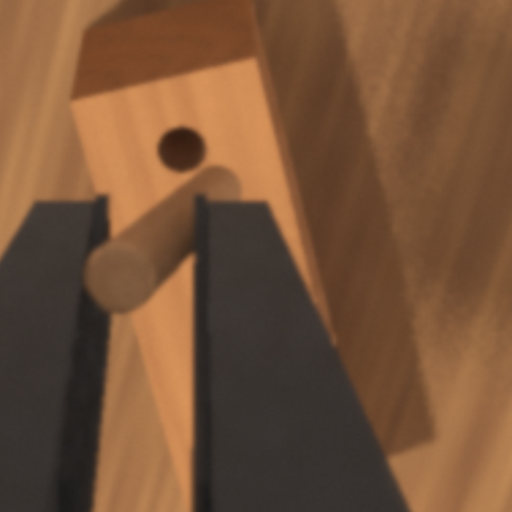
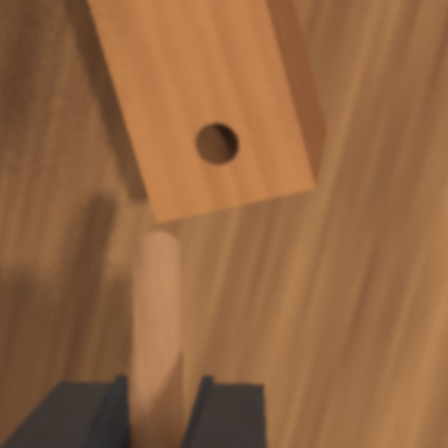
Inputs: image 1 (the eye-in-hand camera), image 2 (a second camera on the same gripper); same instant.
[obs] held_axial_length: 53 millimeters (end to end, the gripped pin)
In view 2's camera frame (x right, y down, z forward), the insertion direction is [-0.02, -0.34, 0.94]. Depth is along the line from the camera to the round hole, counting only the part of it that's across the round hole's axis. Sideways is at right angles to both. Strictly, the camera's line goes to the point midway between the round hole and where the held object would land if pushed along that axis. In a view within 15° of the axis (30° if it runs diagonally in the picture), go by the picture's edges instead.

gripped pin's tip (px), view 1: (216, 190)
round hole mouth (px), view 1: (181, 149)
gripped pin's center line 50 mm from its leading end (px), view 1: (125, 273)
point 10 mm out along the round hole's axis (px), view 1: (181, 183)
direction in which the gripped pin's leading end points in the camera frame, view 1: [0.15, -0.12, 0.98]
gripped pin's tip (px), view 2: (158, 248)
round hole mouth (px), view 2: (217, 144)
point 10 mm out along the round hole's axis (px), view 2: (206, 168)
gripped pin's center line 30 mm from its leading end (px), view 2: (156, 437)
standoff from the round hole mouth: 24 mm
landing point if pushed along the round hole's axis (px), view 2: (189, 181)
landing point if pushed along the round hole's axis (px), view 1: (214, 107)

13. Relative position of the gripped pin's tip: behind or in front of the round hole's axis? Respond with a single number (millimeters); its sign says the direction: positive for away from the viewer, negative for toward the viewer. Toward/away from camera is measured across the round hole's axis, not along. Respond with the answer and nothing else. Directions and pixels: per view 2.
6

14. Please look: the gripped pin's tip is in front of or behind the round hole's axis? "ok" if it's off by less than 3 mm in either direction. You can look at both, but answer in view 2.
behind

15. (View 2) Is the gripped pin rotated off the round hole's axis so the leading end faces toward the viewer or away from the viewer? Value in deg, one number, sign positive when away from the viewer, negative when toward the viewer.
-10

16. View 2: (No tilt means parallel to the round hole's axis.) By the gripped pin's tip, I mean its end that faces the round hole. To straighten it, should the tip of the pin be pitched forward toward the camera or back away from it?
The tip should be pitched back away from the camera.

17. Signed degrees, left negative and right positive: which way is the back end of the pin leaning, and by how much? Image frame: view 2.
+13°

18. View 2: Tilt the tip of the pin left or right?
Right

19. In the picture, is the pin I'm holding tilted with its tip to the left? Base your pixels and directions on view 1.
No
